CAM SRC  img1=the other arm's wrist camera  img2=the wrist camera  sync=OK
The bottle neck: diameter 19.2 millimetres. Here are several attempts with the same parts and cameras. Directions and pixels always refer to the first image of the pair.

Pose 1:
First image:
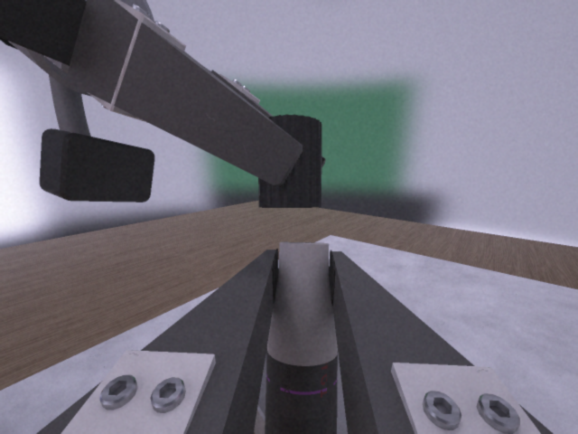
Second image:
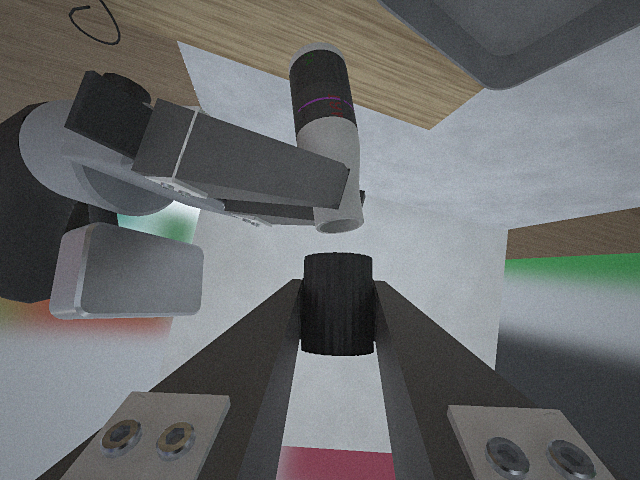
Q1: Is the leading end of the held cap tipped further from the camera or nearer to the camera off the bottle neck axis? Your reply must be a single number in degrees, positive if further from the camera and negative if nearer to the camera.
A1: 8.5
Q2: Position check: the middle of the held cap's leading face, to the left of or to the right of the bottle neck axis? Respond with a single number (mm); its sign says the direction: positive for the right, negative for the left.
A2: -5.7

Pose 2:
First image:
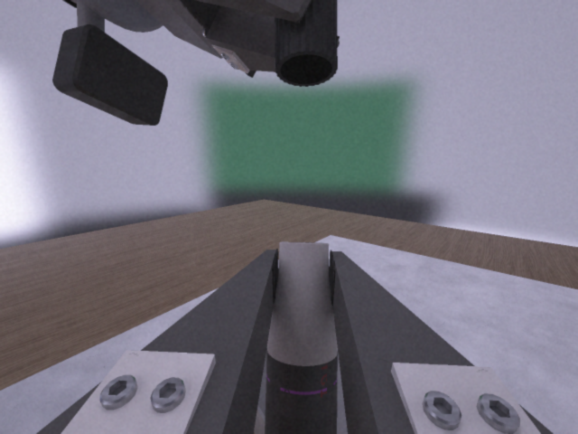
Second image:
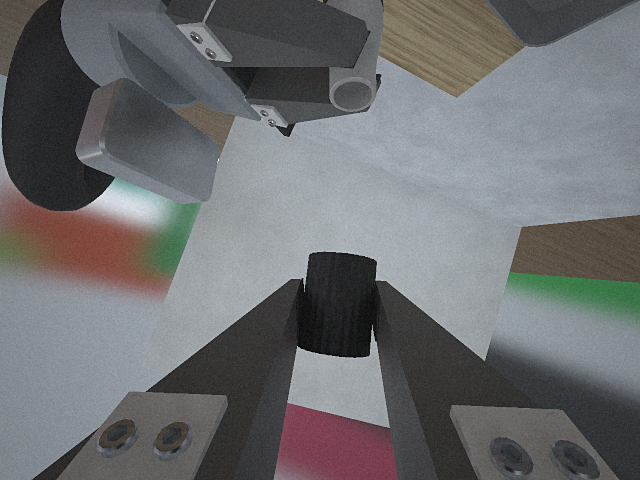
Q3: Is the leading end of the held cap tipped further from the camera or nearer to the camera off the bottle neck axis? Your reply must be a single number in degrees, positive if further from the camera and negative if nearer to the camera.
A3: 5.2
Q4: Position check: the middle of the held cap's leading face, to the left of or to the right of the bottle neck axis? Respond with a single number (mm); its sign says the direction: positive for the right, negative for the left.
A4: -0.5

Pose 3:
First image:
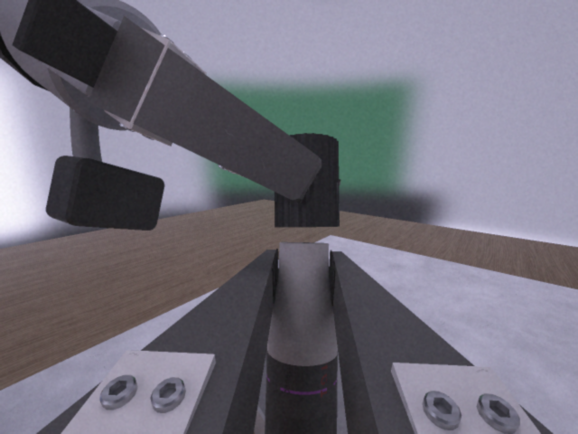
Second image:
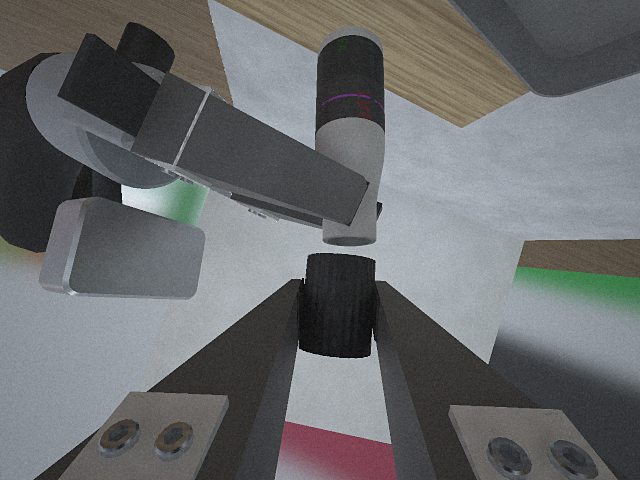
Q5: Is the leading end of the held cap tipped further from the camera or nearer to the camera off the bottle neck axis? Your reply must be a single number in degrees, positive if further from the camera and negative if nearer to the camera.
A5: 3.5
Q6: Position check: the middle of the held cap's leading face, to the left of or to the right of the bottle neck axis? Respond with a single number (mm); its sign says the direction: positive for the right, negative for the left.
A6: 1.0

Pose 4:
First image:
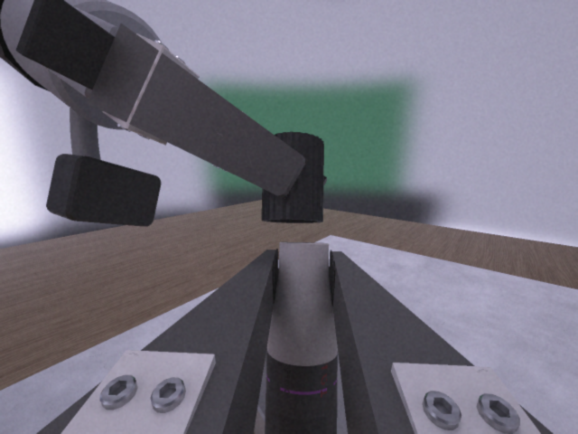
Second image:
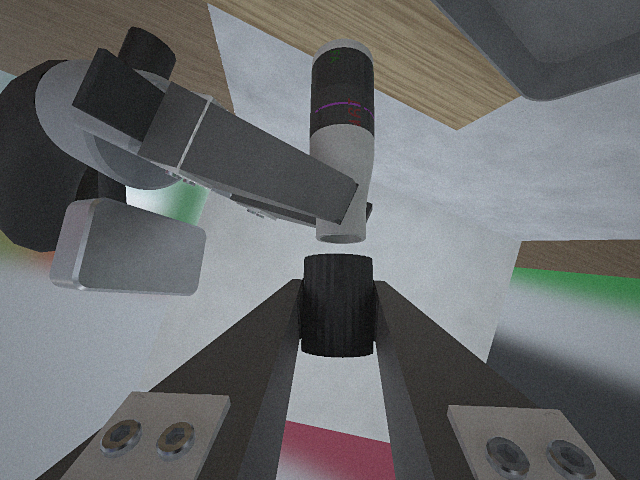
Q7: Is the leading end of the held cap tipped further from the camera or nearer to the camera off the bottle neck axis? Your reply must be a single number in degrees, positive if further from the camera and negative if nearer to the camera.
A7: 0.1
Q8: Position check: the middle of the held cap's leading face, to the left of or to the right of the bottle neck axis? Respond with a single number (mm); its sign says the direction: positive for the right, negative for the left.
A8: -4.8

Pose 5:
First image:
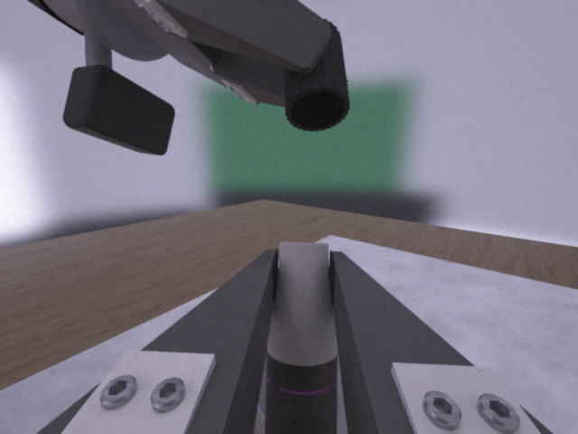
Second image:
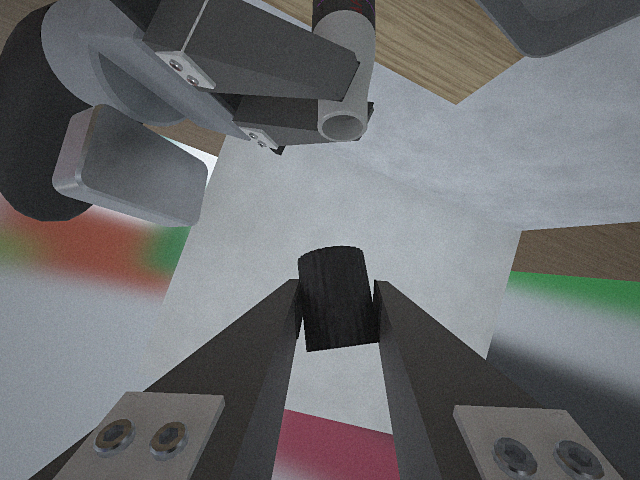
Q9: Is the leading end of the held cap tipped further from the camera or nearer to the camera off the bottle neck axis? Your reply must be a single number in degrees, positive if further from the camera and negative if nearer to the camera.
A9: -11.2
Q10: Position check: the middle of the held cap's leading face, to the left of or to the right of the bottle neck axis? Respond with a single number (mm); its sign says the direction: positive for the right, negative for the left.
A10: 4.2

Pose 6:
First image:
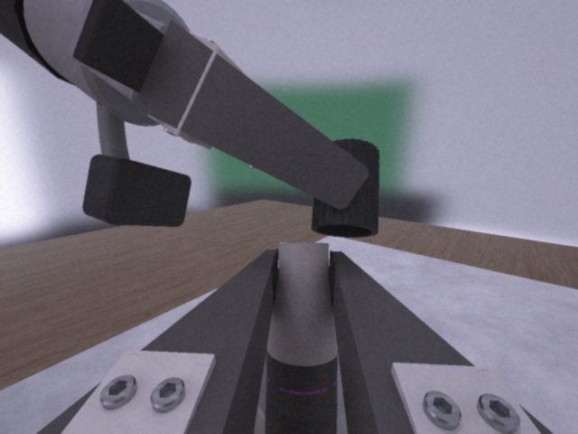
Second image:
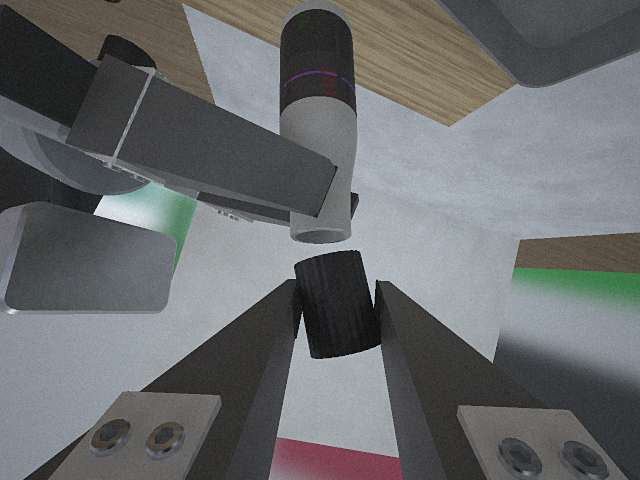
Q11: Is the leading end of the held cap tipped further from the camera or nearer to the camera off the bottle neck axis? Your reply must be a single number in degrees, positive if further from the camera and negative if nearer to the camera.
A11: -10.0
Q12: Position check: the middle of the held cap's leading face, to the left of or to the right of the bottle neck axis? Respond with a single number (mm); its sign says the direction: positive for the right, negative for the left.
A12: 14.9
